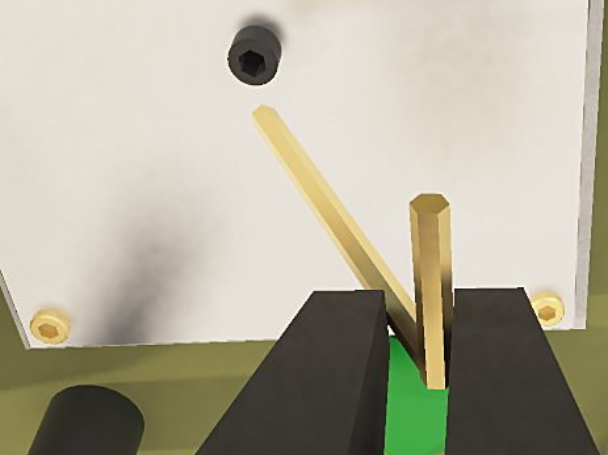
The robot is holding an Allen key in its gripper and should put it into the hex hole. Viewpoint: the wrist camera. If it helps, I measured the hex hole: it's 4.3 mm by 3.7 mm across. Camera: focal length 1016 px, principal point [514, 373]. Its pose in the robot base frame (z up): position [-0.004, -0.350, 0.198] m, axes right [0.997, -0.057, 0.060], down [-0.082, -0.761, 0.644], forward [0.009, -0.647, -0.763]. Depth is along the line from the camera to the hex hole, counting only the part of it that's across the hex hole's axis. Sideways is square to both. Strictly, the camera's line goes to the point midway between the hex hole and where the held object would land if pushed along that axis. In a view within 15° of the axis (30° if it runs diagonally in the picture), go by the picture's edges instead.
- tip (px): [263, 115]
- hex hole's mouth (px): [252, 63]
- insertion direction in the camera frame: [-0.06, -0.64, 0.76]
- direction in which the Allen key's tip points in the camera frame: [-0.47, -0.61, 0.63]
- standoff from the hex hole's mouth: 14.7 mm
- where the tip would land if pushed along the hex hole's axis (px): [276, 70]
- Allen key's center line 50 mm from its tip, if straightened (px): [197, 343]

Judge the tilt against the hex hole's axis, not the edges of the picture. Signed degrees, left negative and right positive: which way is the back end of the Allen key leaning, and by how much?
+24°

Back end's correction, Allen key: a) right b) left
b

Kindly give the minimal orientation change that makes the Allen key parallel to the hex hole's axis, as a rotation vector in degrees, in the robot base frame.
[-5, -24, 0]

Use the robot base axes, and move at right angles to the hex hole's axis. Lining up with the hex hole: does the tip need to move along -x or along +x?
-x

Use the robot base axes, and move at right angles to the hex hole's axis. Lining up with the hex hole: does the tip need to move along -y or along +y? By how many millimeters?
+y, 1.3 mm

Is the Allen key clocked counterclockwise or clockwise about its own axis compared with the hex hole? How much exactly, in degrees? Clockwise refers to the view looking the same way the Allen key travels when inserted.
0°

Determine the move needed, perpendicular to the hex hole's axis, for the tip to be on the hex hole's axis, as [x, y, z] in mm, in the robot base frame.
[-3.2, 1.3, 0.0]

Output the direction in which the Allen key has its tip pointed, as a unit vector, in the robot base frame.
[-0.41, 0.08, -0.91]

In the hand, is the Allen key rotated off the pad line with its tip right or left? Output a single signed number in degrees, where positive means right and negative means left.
-26
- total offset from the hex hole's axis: 3.5 mm
